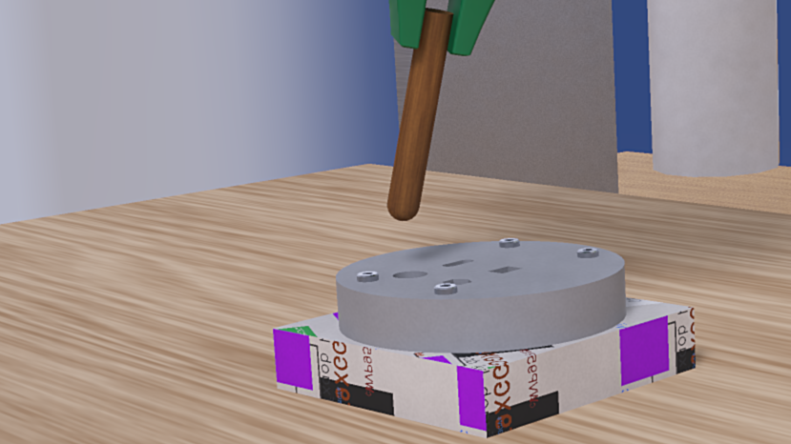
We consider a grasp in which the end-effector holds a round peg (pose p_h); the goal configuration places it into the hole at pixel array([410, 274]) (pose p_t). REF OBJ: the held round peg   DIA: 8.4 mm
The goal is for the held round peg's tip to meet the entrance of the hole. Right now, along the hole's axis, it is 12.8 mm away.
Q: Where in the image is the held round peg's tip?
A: (400, 220)

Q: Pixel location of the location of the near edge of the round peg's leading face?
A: (400, 222)

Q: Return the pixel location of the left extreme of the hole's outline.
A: (392, 275)

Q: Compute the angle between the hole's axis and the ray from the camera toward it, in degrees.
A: 79 degrees

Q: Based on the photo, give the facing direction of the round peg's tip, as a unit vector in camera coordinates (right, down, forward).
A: [-0.17, 0.95, 0.25]

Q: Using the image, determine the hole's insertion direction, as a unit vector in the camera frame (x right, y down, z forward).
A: [0.06, 0.98, 0.19]

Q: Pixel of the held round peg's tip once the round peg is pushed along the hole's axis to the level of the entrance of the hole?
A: (403, 269)

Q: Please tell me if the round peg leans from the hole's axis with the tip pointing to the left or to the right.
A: left

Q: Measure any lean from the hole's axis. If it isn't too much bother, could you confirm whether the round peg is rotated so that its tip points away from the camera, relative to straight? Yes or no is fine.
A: Yes

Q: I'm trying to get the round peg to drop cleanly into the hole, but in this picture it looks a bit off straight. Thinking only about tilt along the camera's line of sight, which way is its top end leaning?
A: Toward the camera

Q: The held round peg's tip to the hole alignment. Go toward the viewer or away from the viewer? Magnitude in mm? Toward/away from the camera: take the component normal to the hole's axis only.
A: toward, 7.3 mm

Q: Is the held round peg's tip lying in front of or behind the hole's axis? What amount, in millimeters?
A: behind, 7.3 mm
